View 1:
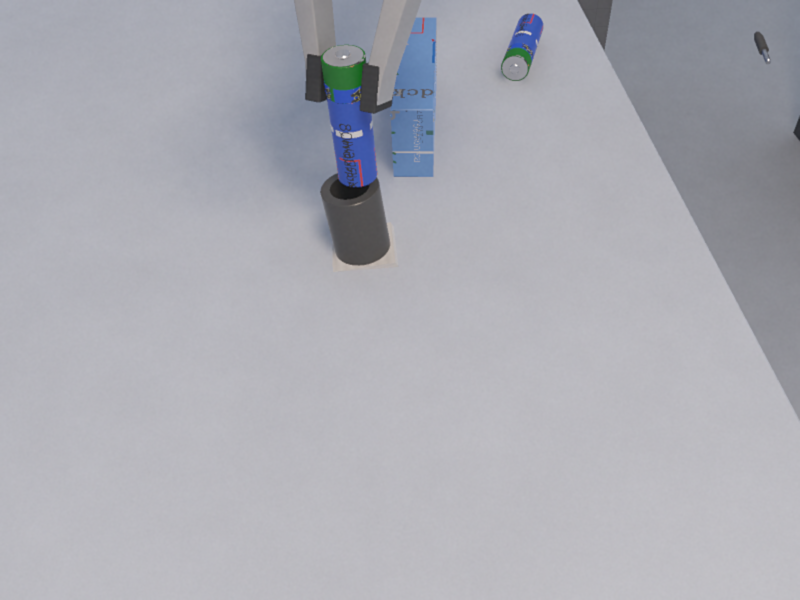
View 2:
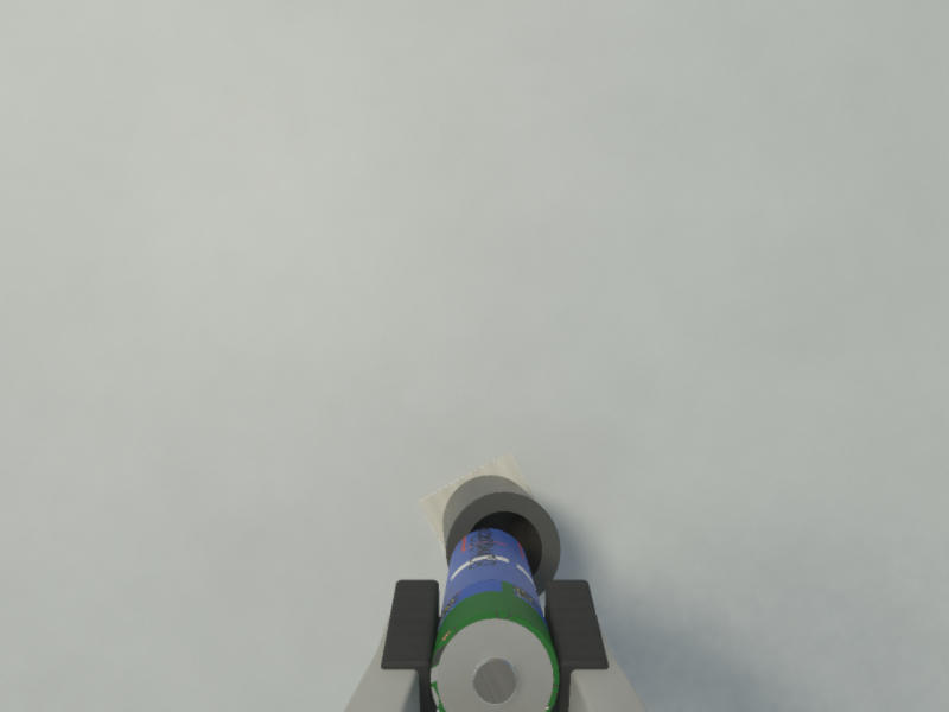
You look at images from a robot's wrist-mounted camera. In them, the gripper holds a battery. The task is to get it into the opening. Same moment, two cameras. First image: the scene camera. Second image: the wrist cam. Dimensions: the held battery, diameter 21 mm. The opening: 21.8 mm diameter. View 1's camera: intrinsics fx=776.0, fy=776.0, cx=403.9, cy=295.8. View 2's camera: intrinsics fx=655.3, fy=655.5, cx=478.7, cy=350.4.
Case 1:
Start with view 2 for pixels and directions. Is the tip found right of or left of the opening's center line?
left
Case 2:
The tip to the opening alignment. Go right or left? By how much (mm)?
right, 4.9 mm
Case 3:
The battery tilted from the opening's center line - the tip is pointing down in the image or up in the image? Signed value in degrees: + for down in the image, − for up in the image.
0
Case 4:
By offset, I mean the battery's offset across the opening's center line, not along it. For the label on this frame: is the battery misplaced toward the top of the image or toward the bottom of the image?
Bottom
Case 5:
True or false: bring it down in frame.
False
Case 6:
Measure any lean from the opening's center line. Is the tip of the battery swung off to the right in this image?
Yes.
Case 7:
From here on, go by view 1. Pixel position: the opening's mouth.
[349, 186]
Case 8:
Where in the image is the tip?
[357, 174]
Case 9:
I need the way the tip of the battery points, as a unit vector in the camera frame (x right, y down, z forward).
[0.05, 0.68, 0.73]
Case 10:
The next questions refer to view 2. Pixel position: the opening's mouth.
[503, 550]
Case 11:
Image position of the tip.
[488, 567]
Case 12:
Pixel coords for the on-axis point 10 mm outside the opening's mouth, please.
[508, 559]
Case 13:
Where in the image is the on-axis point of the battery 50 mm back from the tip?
[492, 634]
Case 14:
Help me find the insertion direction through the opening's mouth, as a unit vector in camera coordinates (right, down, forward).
[-0.08, 0.08, 0.99]
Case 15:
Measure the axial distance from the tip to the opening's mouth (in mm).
6.8 mm
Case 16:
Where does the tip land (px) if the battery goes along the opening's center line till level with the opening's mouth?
[486, 561]
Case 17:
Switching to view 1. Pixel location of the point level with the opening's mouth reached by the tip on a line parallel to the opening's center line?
[359, 185]
